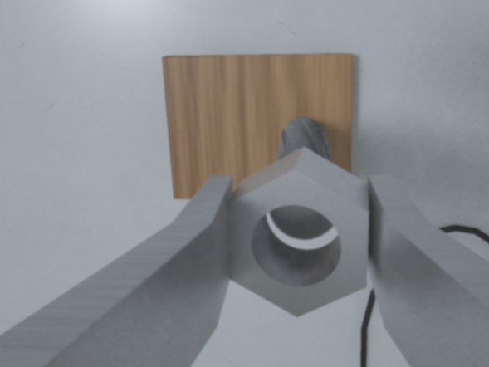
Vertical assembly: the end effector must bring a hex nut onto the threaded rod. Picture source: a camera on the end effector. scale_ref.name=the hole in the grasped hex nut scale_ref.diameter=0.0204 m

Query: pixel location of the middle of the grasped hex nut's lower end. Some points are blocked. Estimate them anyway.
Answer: (304, 214)
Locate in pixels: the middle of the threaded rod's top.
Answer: (304, 208)
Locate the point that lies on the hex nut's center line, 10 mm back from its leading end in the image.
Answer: (299, 232)
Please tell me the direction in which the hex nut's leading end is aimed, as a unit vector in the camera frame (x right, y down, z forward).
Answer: [0.13, -0.27, 0.95]
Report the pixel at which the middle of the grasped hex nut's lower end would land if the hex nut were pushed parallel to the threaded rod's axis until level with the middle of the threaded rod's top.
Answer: (304, 208)
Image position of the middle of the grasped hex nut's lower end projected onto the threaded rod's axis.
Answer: (304, 213)
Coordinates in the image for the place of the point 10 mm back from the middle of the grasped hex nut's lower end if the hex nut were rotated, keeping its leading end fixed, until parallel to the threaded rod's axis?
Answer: (305, 230)
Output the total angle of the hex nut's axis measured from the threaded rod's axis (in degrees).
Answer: 8
